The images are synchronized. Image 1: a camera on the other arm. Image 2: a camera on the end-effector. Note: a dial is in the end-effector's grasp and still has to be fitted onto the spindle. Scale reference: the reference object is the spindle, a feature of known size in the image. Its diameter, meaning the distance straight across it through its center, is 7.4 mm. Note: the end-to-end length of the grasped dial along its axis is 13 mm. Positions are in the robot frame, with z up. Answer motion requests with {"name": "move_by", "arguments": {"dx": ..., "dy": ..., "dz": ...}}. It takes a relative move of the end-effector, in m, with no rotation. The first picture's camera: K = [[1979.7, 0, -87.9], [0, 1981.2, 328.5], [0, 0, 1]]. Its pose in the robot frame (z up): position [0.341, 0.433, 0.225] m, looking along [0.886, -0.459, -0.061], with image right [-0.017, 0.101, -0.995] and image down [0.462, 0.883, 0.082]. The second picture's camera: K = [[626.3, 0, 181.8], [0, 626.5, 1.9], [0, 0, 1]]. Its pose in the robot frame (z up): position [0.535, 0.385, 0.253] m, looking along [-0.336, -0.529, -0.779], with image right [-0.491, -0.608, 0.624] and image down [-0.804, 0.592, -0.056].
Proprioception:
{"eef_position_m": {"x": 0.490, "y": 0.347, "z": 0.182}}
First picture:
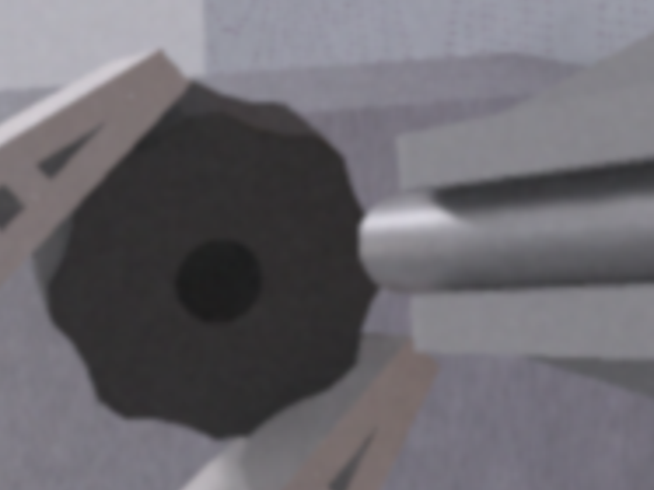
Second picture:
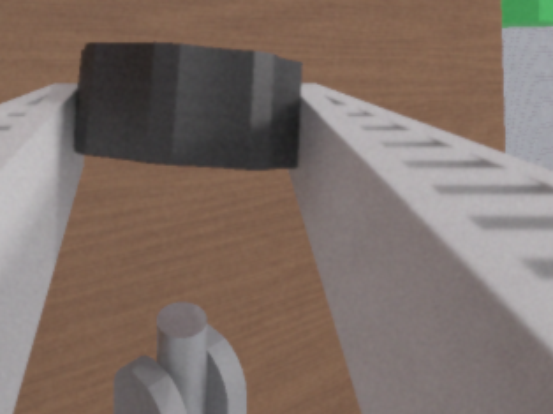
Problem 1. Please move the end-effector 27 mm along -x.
{"name": "move_by", "arguments": {"dx": -0.027, "dy": 0.000, "dz": 0.000}}

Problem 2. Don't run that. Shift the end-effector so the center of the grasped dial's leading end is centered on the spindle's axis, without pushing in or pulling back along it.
{"name": "move_by", "arguments": {"dx": 0.000, "dy": -0.002, "dz": -0.002}}
